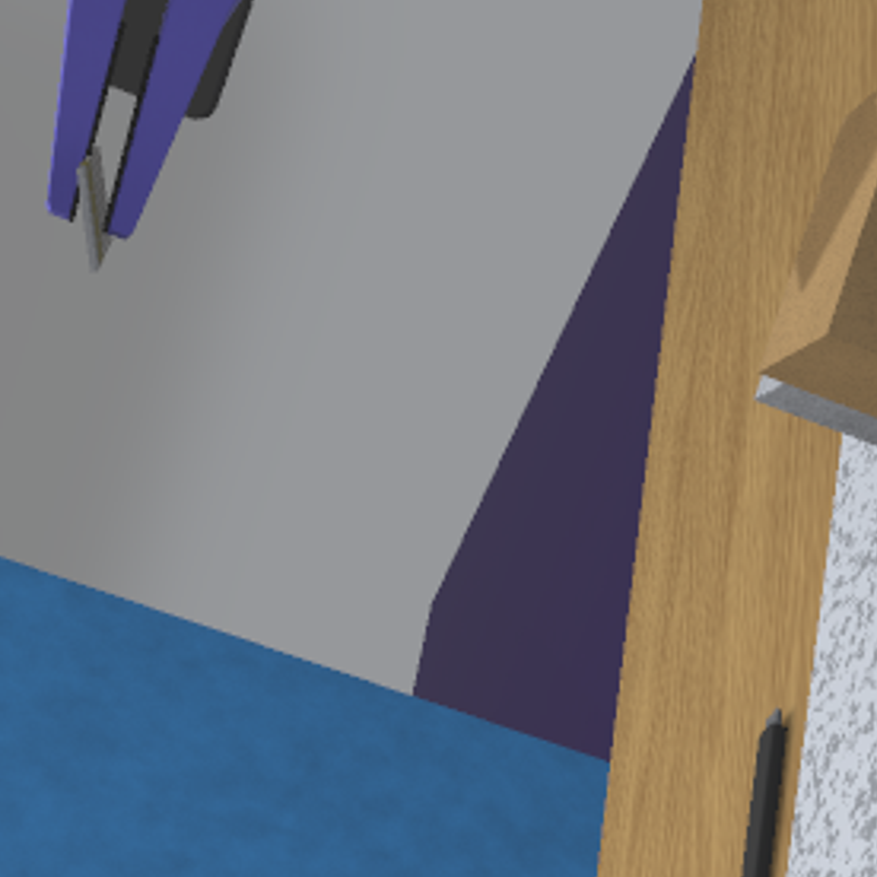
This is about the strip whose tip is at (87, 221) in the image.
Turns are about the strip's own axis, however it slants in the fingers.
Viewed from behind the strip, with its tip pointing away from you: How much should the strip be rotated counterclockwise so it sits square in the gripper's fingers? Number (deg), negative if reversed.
24

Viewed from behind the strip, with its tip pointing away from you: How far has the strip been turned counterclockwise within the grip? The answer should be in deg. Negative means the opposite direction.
-24
